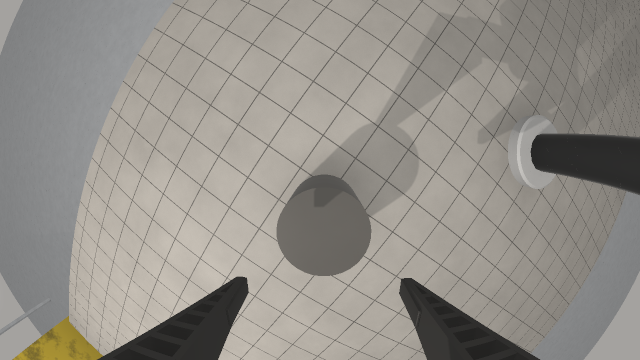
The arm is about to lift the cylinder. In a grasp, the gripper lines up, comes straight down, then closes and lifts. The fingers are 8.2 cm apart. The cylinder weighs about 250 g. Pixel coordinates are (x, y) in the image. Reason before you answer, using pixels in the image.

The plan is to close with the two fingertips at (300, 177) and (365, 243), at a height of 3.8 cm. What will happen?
Way in: clear.
The fingers overlap it by 3.9 cm from their tips.
Width at the pads: 6.6 cm
Once gripped, the pads press on it about 10° from head-on.
Weight: about 250 g
Center of mass: (324, 219), 1.1 cm horizontally from the middle of where it's gripped
The pads can hold that.
Answer: It's held firmly, and lifts cleanly.
